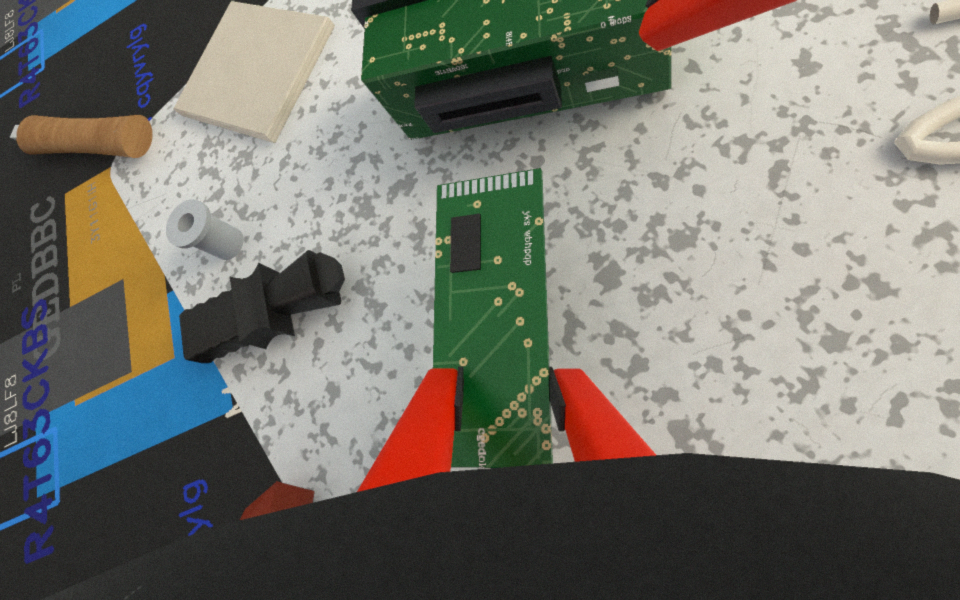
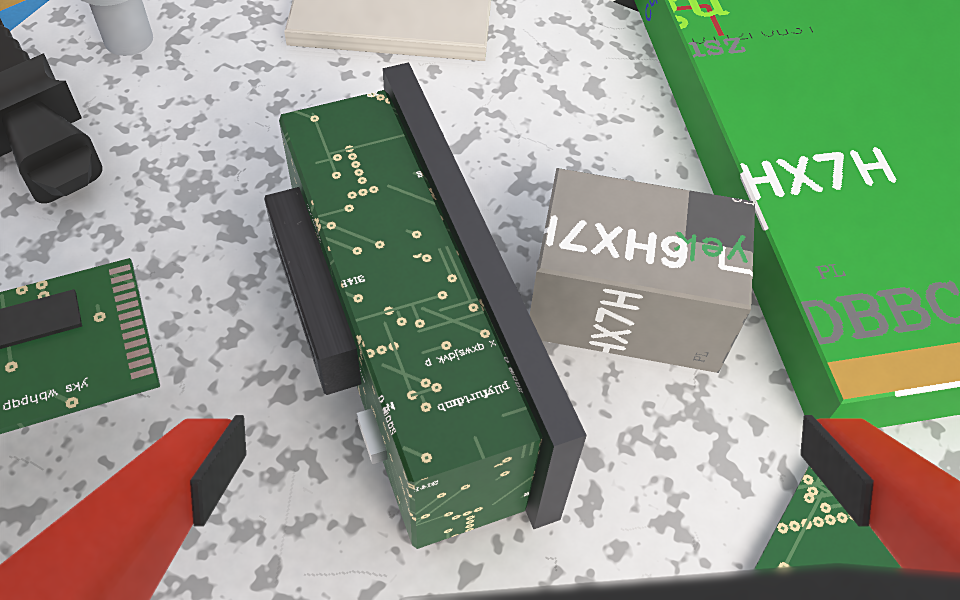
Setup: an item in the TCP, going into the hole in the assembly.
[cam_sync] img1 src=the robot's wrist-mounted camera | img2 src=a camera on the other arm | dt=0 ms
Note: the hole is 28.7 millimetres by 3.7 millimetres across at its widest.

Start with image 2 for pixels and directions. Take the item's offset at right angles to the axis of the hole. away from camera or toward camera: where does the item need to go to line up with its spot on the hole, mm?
away from camera, 8.0 mm
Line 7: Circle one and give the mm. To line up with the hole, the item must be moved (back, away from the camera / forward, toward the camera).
Back, away from the camera, 8.0 mm
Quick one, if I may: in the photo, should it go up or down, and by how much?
Down, 2.6 mm
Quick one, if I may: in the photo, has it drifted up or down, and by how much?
Up, 2.6 mm
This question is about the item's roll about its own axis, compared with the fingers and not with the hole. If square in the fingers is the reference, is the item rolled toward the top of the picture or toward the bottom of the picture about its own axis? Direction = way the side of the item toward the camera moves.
Up
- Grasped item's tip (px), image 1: (488, 177)
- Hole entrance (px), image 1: (488, 108)
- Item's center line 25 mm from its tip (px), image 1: (488, 274)
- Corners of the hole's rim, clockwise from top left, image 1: (437, 114), (538, 93), (541, 102), (442, 122)
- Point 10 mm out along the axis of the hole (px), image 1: (488, 140)
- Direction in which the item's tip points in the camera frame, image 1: [0.00, -0.96, 0.28]
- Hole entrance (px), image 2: (293, 293)
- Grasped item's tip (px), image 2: (145, 319)
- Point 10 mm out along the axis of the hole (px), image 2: (239, 308)
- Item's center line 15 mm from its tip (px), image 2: (54, 345)
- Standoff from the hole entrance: 25.6 mm
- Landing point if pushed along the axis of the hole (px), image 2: (291, 279)
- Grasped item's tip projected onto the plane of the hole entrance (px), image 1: (487, 88)
